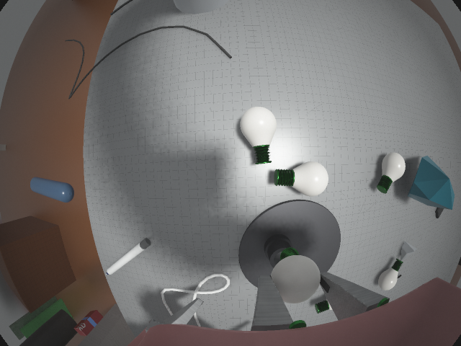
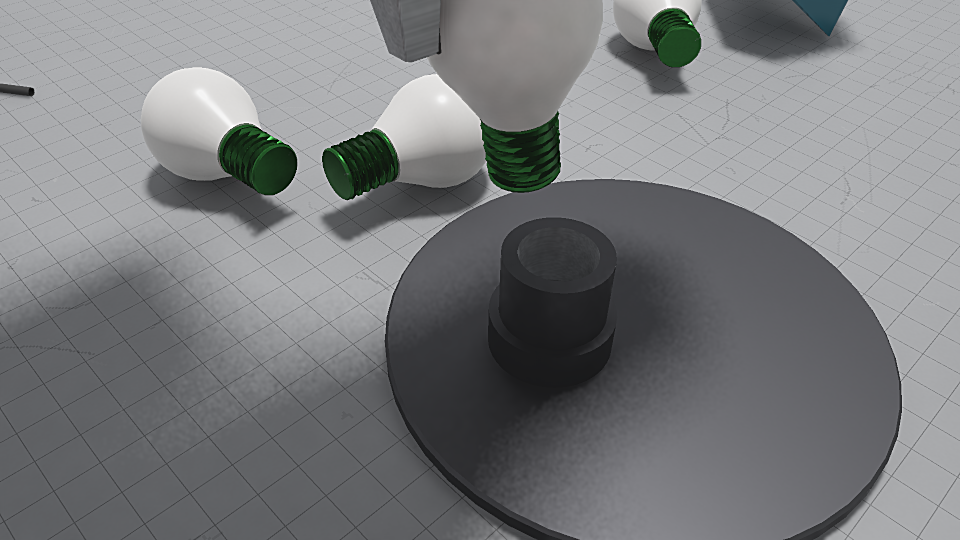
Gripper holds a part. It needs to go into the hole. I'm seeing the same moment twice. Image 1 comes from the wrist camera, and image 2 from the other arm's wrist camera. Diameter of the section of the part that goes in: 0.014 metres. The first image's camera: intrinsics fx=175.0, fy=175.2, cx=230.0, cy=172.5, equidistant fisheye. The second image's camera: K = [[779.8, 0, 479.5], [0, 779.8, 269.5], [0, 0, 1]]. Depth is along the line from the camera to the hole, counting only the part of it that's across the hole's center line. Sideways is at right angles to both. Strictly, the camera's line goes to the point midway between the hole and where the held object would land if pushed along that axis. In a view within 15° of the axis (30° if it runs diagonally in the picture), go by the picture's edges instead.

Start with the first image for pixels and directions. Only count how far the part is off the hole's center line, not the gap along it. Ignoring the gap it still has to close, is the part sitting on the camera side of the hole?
Yes

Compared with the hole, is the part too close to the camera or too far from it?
Too close

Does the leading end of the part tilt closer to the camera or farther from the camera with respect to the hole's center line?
Farther

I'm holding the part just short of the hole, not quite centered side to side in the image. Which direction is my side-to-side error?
Rightward.

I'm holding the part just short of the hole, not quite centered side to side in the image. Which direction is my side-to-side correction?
Leftward.

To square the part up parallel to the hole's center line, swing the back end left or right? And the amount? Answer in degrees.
Right, 6°

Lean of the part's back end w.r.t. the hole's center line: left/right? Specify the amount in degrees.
Left, 6°
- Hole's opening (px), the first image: (282, 259)
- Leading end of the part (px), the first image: (289, 255)
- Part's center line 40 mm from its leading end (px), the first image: (297, 288)
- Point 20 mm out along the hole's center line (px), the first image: (288, 272)
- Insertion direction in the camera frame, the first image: [0.05, -0.05, 1.00]
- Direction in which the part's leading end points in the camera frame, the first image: [0.19, -0.02, 0.98]
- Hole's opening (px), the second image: (558, 253)
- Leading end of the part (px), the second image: (524, 170)
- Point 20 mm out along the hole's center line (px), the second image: (568, 165)
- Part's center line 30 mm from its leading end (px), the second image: (510, 22)
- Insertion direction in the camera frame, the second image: [-0.01, 0.74, 0.67]
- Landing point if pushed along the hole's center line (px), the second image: (521, 224)
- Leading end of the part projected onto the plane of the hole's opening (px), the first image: (285, 247)

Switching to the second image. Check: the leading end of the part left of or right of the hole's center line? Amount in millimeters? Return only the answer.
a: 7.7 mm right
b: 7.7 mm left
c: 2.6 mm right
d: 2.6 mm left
b

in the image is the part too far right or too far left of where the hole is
too far left
